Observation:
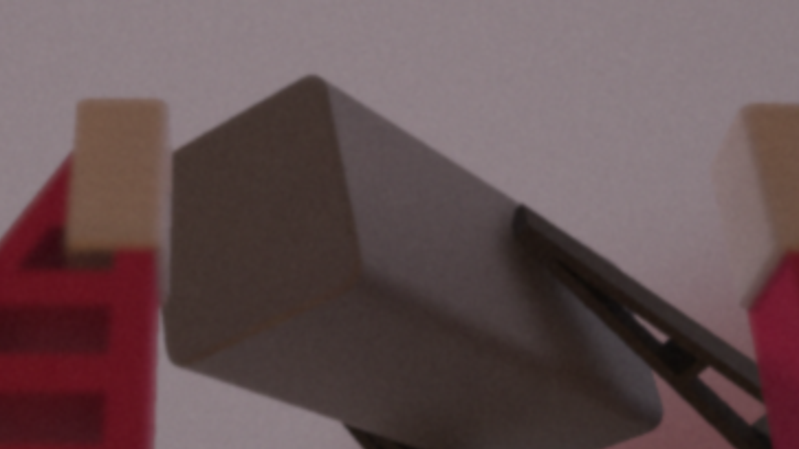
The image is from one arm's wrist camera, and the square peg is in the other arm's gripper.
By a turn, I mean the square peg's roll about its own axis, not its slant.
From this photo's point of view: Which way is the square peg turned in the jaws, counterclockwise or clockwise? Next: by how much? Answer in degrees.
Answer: 20° clockwise
